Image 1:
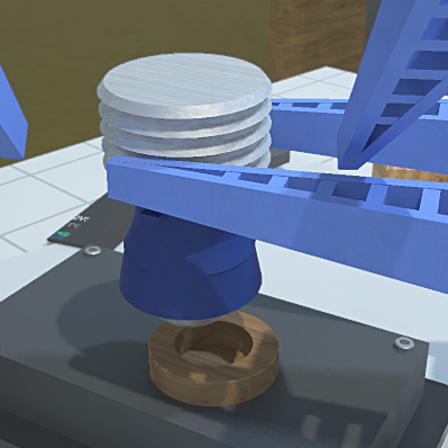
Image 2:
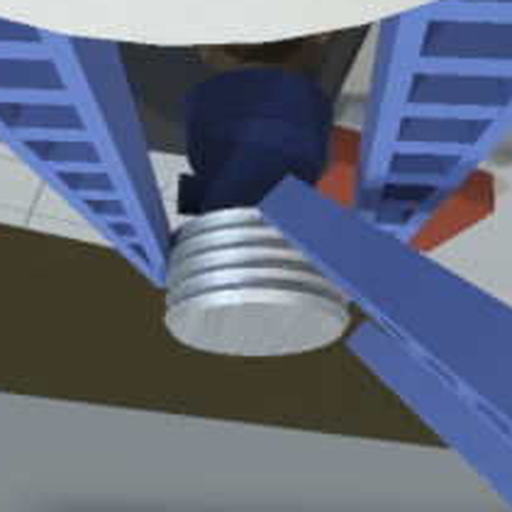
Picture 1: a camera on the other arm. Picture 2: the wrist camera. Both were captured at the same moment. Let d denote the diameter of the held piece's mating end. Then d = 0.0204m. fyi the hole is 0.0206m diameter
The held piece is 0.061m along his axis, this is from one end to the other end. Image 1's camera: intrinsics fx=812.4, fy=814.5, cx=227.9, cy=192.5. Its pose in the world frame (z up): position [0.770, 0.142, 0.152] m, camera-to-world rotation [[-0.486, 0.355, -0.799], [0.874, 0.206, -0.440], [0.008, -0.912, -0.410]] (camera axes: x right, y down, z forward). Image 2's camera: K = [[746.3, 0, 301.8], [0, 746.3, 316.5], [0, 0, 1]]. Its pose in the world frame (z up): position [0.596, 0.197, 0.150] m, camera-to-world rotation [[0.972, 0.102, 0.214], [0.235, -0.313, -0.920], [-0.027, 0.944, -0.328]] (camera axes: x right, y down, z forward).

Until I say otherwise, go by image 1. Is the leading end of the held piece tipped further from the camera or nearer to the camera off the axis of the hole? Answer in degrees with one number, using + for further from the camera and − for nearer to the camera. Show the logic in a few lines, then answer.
If it were straight, the held piece would be seen about 58° from end-on
It's seen about 55° from end-on
Its rear end leans 58 - 55 = 3° nearer to the camera, so its leading end points further from the camera
=> +3
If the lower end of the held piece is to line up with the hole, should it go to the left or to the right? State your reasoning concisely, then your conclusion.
Leading end at (191,304), hole at (213,342)
Gap along the axis ≈ 10.3 mm
Pushed straight in, it lands at (192,338)
Its miss has a component of 21.6 px to the left
Scale that way ≈ 3.84 px/mm
Offset = 21.6 / 3.84 = 5.6 mm
=> right
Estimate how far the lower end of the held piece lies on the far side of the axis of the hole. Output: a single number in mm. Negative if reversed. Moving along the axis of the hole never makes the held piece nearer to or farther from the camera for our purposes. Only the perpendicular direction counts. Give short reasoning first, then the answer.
Image 1: leading end at (191,304), hole at (213,342)
Image 2: leading end at (257,88), hole at (259,36)
Let g be the gap along the axis, d the offset away from image 1's camera, and s the offset to the right in image 1
s ≈ -5.6 mm
In image 1 it looks 9.6 mm out along the axis: 0.82 g + 0.57 d + 0.01 s = 9.6
In image 2 it looks 0.3 mm across the axis (right is positive): -0.92 d - 0.38 s = 0.3
Solving: g = 10.4 mm, d = 2.0 mm
=> +2.0
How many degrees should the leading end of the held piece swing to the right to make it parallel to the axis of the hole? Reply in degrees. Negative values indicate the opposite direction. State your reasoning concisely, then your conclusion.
Leading end at (191,304)
50 mm back along its center line: (186,122)
If it were straight, that would be at (189,118)
The difference has a component of 3.2 px to the left
At about 4.36 px/mm, that's 3.2 / 4.36 = 0.7 mm
Its rear end leans asin(0.7 / 50) = 1° that way, so its leading end points to the right
=> -1
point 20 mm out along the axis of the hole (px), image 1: (213,275)
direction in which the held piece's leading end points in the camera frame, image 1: [0.00, 0.89, 0.45]
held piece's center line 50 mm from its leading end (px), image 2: (257,284)
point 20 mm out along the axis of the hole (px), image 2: (255,108)
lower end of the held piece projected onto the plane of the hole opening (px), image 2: (259,53)
